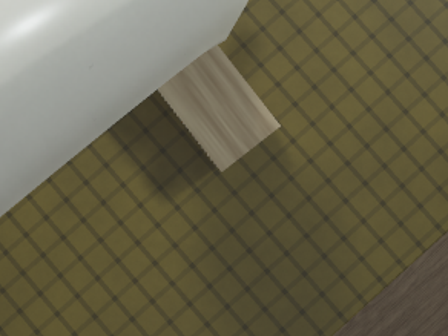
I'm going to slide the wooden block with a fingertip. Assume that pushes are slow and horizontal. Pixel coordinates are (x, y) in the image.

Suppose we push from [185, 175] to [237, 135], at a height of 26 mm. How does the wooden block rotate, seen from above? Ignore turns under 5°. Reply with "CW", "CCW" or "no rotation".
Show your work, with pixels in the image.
In the image, it goes mostly right.
The center of mass is at [214, 105].
The push's line passes below the center of mass.
Pushing right, below the center of mass, turns it counterclockwise.
Answer: CCW
